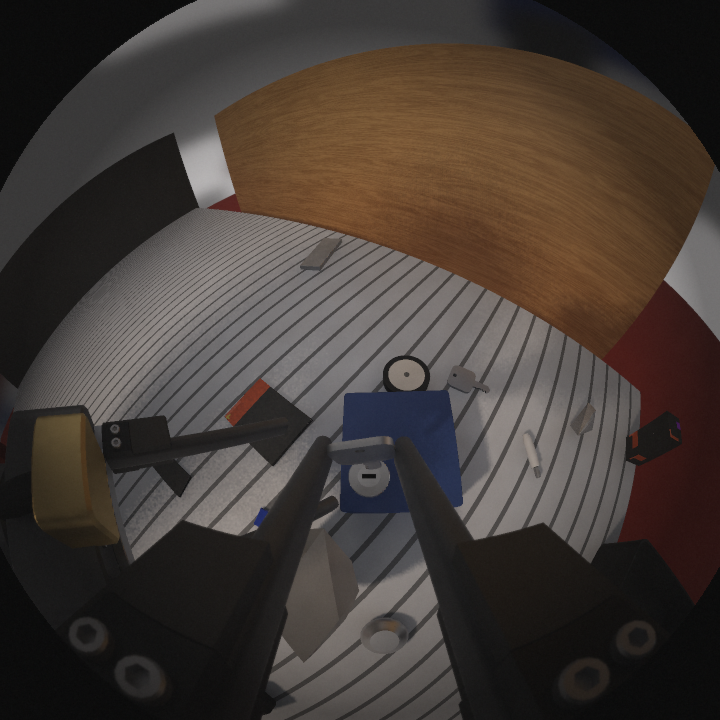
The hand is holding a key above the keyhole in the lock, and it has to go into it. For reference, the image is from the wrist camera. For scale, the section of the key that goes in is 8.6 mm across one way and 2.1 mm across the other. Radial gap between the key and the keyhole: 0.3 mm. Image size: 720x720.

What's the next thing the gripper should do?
Swing the key's tail end 7.2 degrees right, pivoting on its lower end. Turn it 5.9 degrees clockwise, as seen from its tail end. Move the key 3.8 mm left. Then push it straight in.
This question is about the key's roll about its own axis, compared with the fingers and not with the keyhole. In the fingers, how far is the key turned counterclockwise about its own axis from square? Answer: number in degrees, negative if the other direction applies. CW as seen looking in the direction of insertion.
5.9
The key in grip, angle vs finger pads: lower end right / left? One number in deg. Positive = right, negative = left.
10.6
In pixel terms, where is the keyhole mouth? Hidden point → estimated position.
(369, 476)
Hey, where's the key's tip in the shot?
(374, 467)
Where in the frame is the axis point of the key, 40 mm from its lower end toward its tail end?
(359, 447)
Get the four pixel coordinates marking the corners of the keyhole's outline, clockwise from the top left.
(361, 474), (376, 474), (376, 478), (361, 478)
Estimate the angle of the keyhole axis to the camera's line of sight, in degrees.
9.7 degrees
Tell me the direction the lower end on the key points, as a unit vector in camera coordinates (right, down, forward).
[0.18, 0.55, 0.82]
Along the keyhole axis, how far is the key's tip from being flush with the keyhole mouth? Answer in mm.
Hard to tell from nearly end-on: about 18 to 35 mm. A side view would help.
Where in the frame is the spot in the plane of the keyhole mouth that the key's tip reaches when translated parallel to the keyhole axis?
(375, 476)
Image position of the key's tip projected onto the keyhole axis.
(366, 467)
